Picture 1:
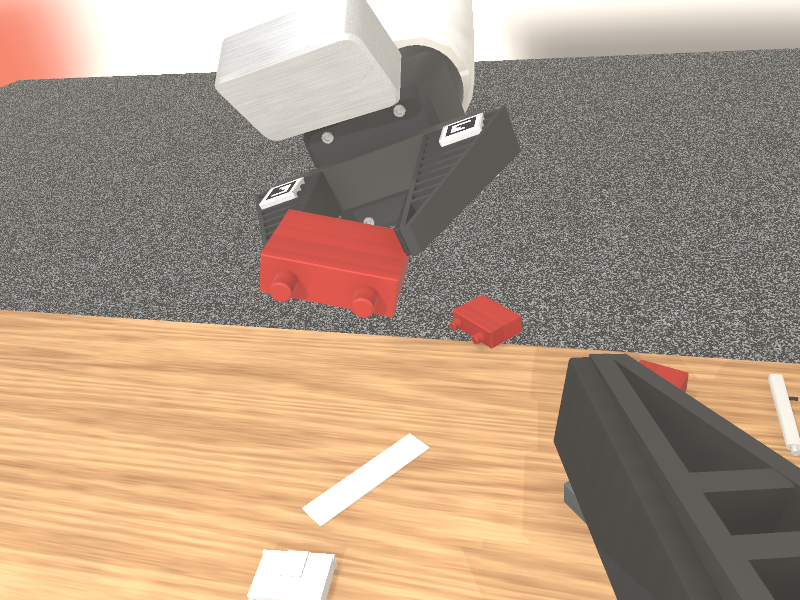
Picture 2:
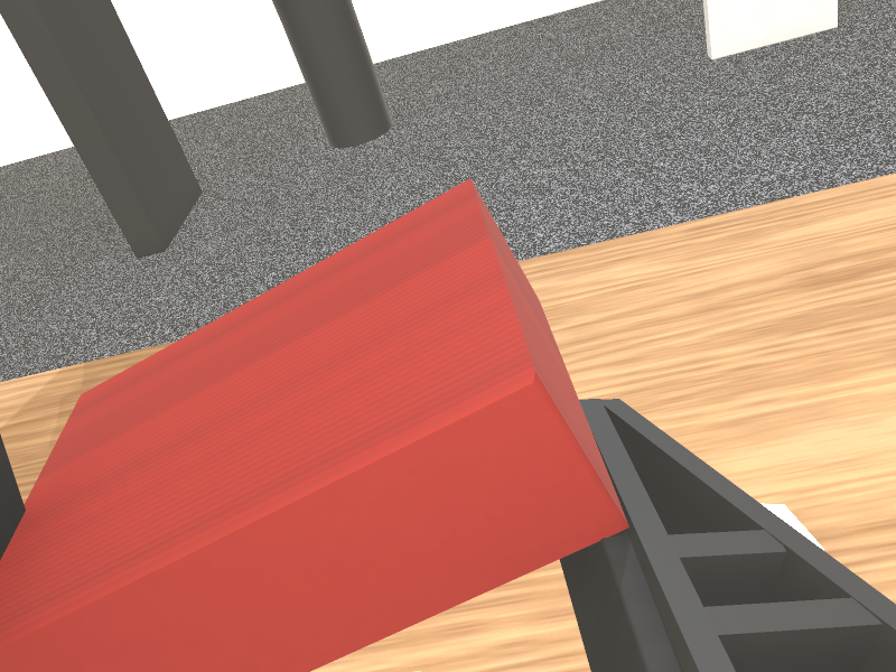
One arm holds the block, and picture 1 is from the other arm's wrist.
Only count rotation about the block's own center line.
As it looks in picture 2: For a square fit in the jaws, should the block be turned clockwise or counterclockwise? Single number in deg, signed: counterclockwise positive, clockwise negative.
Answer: -30
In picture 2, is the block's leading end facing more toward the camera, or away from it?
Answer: away
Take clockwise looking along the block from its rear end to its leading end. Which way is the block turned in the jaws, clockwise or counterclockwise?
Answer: counterclockwise
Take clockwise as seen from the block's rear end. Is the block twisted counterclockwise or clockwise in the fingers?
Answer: counterclockwise
